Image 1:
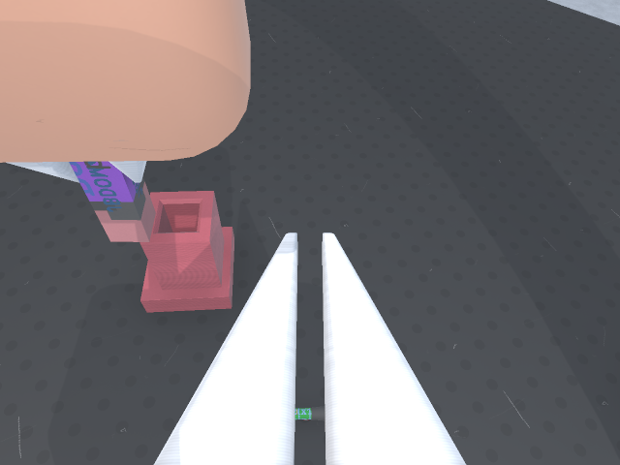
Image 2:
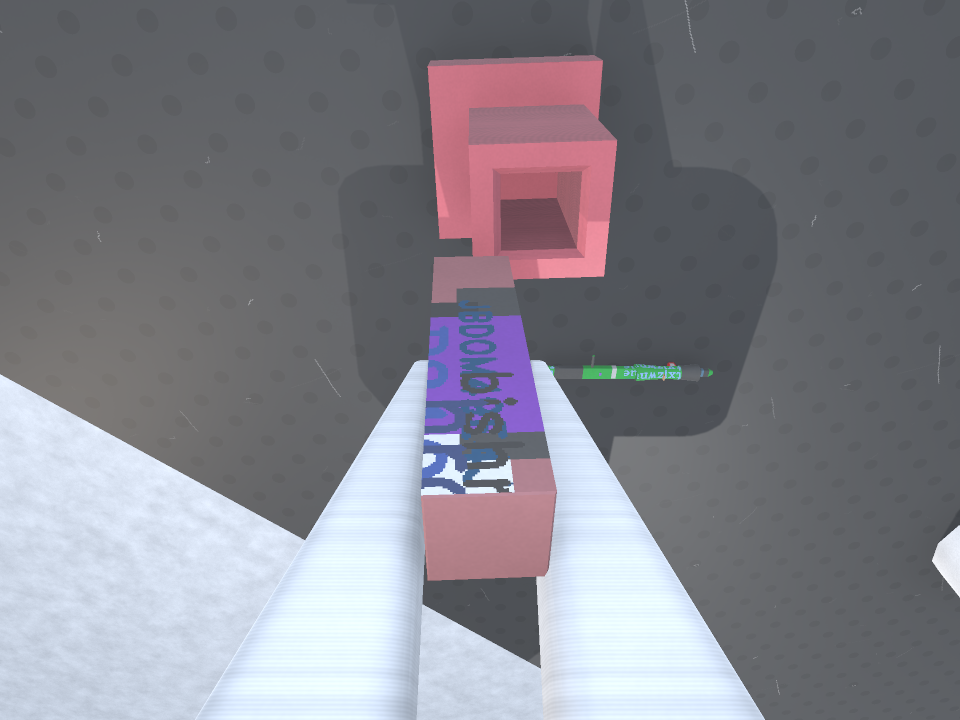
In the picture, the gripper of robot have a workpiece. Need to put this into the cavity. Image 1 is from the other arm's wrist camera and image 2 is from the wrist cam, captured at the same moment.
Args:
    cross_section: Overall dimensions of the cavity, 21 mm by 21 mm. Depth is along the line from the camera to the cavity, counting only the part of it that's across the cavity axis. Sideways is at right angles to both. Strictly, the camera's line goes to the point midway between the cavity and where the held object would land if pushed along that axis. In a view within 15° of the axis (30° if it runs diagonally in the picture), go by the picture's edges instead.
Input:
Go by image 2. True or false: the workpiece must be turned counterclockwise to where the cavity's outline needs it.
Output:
True
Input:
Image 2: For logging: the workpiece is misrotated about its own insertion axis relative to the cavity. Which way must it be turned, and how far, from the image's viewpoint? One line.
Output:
counterclockwise 2 degrees
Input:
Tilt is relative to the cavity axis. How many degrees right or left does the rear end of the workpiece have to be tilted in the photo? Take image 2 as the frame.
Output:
2° left.
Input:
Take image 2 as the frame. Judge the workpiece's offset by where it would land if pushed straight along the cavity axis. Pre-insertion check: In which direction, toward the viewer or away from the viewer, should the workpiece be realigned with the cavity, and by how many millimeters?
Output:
Toward the viewer, 13.6 mm
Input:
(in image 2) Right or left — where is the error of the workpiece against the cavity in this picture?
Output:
Left
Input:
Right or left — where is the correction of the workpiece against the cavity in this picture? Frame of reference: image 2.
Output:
Right
